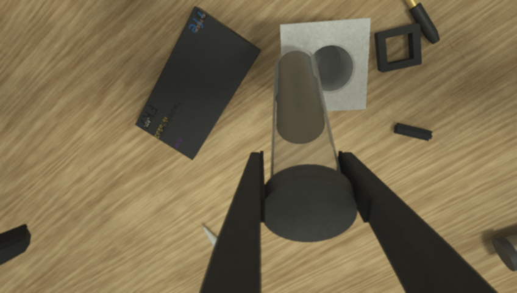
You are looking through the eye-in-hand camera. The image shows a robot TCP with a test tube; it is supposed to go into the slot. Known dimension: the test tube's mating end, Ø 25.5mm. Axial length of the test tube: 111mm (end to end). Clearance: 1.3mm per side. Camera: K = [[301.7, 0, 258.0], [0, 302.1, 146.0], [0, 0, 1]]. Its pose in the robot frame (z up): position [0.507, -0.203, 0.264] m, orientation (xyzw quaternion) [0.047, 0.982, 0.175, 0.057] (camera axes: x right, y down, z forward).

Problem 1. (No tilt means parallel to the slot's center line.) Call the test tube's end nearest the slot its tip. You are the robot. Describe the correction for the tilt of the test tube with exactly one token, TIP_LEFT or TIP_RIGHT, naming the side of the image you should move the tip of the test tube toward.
TIP_RIGHT
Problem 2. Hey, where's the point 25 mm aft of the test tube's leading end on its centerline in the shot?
(297, 86)
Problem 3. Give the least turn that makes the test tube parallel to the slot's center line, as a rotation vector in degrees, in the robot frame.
[19, 0, 0]
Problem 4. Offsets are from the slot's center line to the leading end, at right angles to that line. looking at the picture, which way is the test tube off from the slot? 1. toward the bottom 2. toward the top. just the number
2
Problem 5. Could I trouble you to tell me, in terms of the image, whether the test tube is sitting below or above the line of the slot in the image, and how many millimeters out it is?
Above, 1.8 mm
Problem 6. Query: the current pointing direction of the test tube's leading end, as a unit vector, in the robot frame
[0.00, -0.32, -0.95]
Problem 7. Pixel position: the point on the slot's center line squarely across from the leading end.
(331, 70)
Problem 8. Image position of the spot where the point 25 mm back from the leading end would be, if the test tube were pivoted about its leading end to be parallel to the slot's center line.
(296, 71)
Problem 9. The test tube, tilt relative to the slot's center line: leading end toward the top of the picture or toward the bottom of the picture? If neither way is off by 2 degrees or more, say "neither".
up
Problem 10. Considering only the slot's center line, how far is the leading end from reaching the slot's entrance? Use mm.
Can't tell exactly from nearly end-on: about 0 to 19 mm. A look from the side would settle it.
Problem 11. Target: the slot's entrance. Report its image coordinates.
(330, 69)
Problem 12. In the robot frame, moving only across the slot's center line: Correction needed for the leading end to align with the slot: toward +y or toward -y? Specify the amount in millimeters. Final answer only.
4.3 mm +y
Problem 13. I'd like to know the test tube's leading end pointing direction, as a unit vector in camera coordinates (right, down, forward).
[0.06, -0.63, 0.77]
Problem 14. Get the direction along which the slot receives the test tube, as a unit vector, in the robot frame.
[0.00, 0.00, -1.00]
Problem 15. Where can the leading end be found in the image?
(295, 66)
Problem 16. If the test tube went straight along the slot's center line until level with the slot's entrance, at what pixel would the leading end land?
(295, 65)
